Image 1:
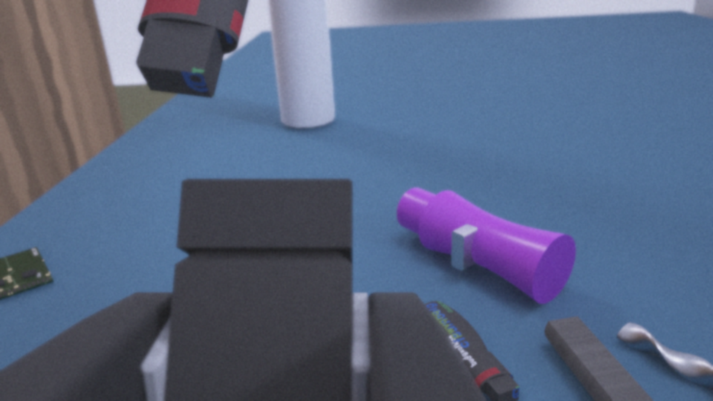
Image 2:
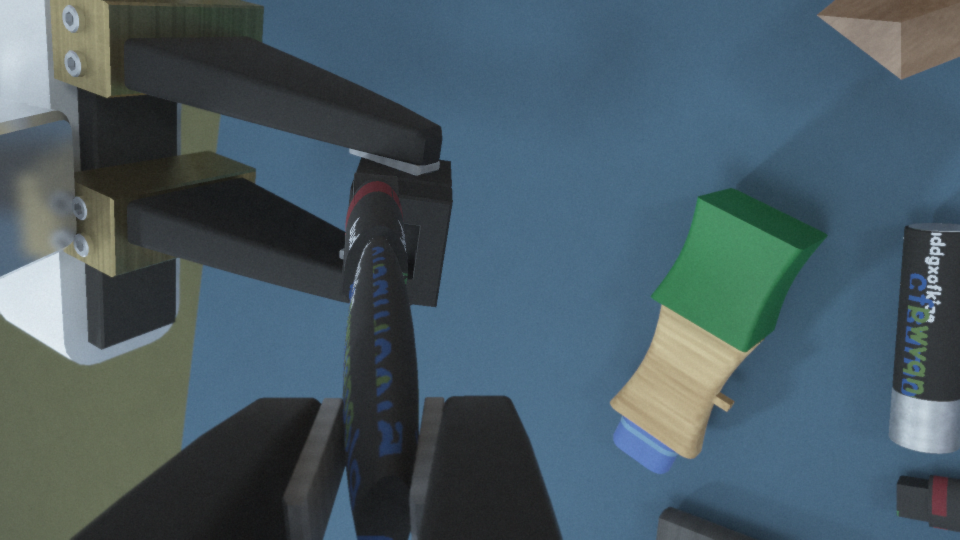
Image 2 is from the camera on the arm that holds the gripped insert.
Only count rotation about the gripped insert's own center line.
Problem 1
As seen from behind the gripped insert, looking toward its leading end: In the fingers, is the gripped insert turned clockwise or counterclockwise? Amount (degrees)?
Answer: Clockwise, 10°

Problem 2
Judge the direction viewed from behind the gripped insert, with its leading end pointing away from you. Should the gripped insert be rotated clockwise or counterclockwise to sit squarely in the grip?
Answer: Counterclockwise
